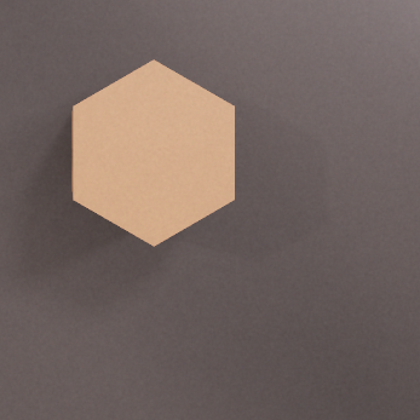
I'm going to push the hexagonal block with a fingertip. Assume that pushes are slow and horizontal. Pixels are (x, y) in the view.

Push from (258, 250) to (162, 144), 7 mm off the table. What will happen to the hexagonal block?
It slides, and turns counterclockwise by about 30° (seen from above).
